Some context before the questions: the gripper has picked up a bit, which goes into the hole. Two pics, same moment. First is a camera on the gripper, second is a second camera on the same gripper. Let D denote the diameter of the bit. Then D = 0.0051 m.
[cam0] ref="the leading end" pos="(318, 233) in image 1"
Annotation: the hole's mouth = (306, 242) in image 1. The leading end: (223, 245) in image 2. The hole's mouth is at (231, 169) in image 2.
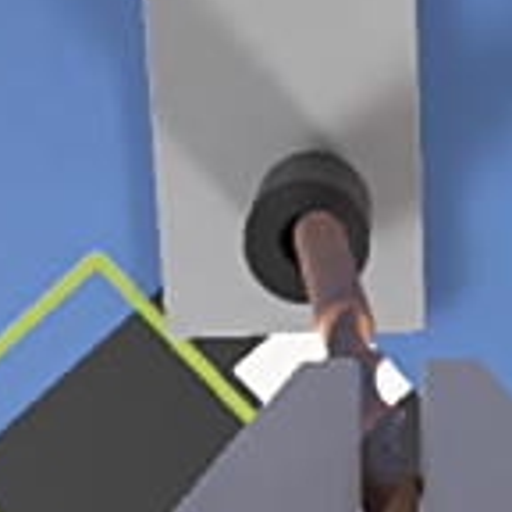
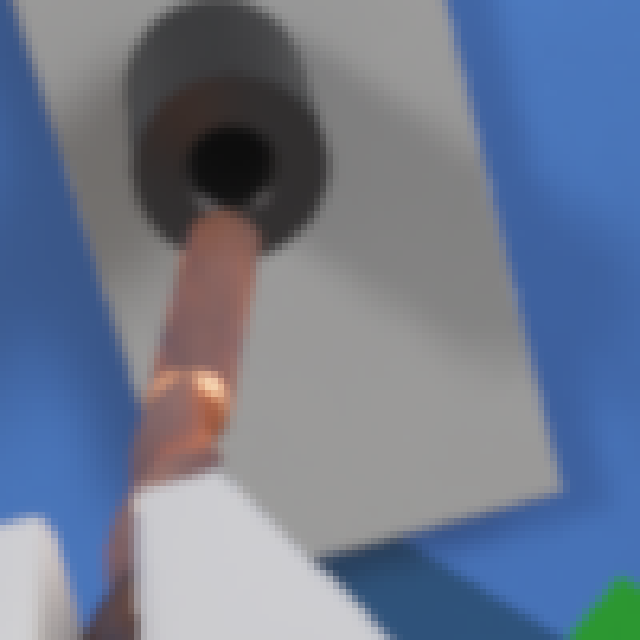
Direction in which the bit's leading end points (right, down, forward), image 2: [0.08, -0.39, 0.92]
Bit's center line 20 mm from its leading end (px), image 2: (200, 348)
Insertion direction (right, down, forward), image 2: [-0.05, -0.44, 0.90]
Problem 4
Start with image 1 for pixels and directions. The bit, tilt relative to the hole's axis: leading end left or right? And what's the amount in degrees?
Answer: 7° left
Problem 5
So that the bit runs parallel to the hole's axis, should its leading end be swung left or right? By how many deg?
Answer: 7° right
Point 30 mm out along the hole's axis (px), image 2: (263, 337)
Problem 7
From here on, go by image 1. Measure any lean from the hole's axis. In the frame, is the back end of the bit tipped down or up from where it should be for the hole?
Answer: down
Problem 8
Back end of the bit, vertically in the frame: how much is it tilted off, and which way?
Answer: 5°, down
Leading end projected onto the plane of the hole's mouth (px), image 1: (321, 219)
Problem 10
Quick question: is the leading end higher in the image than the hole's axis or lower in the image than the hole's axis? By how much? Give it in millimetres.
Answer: 2 mm higher
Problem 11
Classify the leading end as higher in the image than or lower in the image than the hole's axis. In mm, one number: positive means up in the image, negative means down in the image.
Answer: 2
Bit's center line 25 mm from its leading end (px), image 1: (340, 309)
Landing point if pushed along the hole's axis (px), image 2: (217, 208)
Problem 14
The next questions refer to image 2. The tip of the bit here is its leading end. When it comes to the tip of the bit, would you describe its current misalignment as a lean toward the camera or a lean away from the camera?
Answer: Away
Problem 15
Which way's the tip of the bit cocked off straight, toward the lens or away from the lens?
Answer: Away
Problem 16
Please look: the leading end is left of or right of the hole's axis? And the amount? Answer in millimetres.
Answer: 1 mm left
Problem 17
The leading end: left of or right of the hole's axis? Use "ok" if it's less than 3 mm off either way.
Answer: ok
